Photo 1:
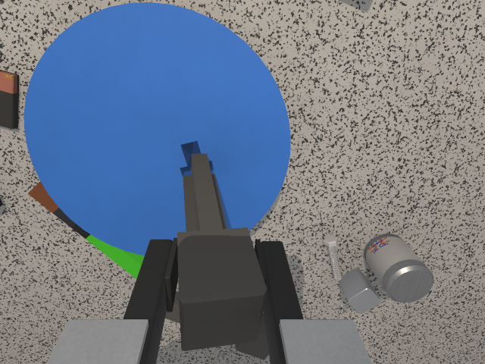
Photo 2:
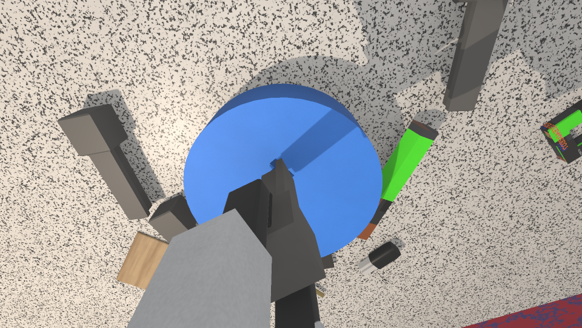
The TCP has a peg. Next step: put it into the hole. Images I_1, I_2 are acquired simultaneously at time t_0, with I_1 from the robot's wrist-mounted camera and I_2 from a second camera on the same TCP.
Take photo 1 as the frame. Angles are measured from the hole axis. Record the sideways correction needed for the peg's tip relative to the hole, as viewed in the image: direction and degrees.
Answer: Right, 10.7°
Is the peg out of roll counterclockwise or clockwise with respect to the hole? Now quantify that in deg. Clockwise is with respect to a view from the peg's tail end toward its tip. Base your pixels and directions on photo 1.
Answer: 16.2 degrees clockwise
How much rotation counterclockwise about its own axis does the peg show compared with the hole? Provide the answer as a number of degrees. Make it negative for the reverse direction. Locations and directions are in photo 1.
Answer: -16.2
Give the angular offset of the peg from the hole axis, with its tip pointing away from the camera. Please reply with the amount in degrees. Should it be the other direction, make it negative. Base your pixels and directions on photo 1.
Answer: -5.9
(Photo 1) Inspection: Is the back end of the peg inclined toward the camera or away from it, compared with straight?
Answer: The back end is inclined 5.9° away from the camera.
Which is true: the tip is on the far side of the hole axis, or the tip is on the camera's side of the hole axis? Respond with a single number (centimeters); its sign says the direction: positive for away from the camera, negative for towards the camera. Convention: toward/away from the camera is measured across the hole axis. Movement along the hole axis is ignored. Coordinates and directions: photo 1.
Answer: 0.2
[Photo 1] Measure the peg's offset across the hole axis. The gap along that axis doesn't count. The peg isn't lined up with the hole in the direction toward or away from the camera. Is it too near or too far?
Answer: Too far
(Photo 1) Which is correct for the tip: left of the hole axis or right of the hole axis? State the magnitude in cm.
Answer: 0.4 cm right
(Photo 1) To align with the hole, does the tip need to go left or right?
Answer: left
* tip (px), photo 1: (199, 167)
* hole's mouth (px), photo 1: (193, 158)
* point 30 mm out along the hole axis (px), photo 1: (187, 180)
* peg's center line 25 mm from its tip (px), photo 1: (203, 194)
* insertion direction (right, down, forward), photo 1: [-0.03, -0.40, 0.91]
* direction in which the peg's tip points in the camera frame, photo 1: [-0.18, -0.53, 0.83]
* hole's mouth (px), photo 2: (275, 175)
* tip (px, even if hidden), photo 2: (276, 174)
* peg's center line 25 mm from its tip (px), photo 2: (276, 189)
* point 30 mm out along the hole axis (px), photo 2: (273, 202)
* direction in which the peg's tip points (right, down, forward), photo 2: [-0.06, -0.29, 0.95]
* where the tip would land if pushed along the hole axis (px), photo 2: (276, 169)
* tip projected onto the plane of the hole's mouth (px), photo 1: (199, 163)
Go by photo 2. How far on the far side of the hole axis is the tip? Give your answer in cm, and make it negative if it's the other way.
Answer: -0.4
